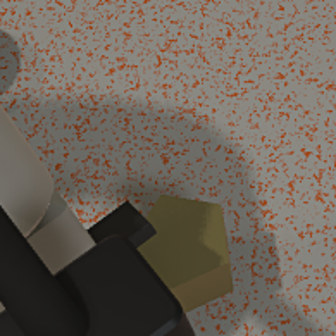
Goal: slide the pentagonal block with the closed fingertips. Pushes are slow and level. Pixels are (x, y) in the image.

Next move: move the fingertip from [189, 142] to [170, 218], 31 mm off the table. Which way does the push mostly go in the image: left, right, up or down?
down

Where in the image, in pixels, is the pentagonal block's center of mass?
[186, 254]

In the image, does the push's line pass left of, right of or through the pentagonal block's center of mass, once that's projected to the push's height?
Left of it

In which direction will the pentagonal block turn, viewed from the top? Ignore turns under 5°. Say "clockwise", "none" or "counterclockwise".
counterclockwise
